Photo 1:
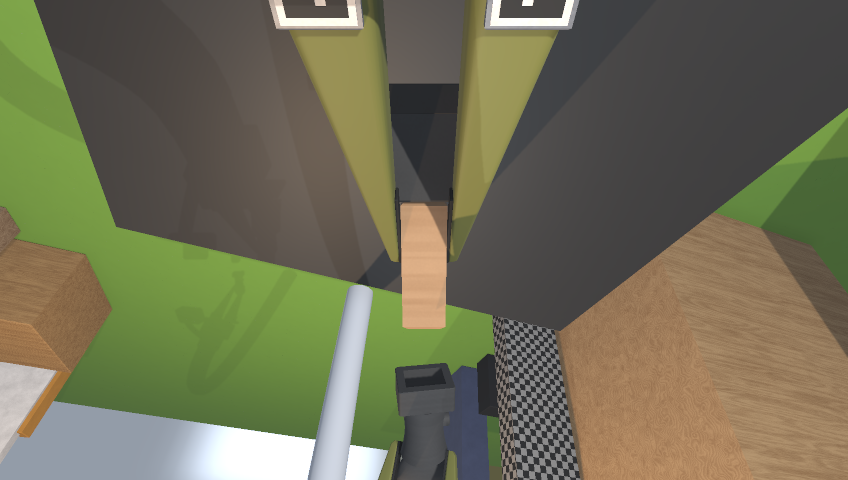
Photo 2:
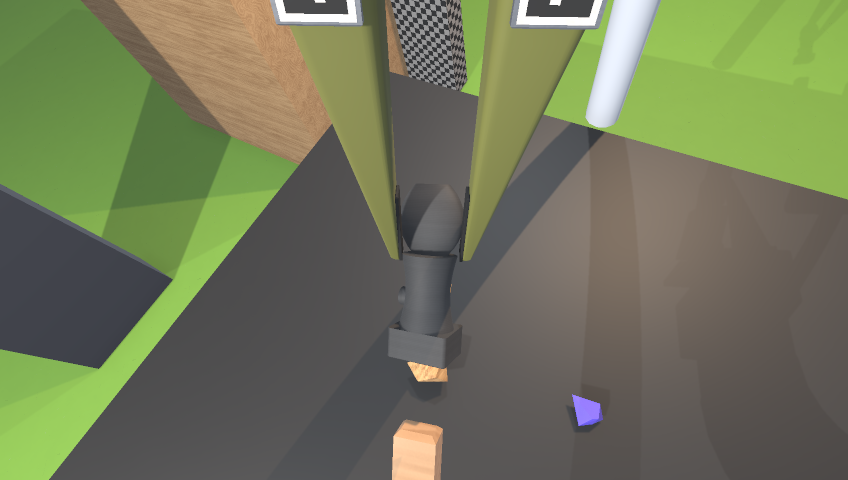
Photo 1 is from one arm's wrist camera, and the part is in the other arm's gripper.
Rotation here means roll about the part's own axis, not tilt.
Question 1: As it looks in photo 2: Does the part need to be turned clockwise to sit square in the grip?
No

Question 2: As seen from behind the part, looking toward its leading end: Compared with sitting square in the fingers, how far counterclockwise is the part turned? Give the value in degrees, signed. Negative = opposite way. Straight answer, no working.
-24

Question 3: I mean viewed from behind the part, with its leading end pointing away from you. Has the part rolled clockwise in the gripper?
Yes

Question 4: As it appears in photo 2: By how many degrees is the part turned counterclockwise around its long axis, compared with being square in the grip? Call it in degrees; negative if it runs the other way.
-24
